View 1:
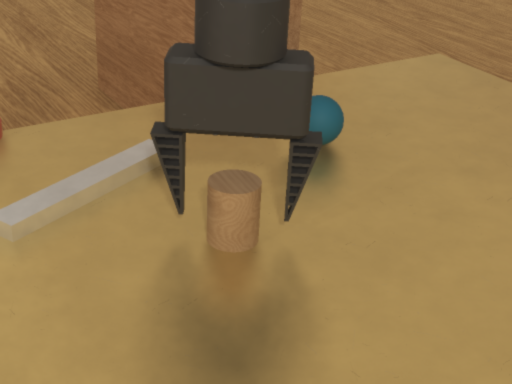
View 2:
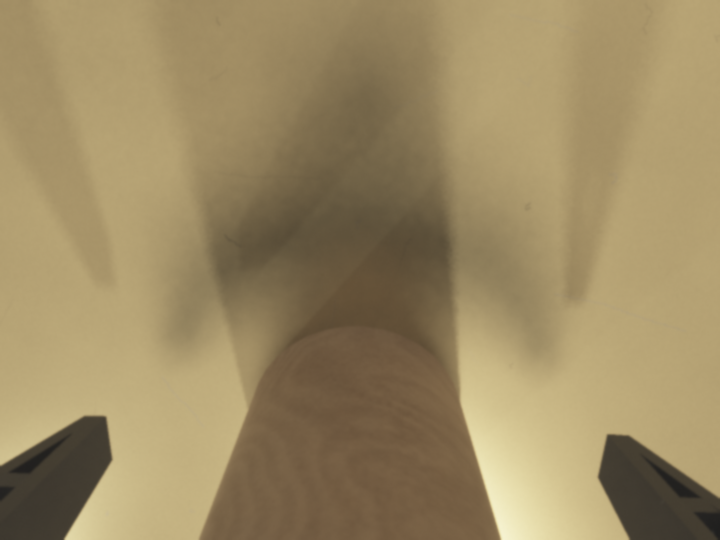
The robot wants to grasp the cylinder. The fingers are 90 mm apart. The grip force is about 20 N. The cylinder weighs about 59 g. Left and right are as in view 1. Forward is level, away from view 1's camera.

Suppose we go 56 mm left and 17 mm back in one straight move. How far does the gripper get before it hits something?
About 24 mm
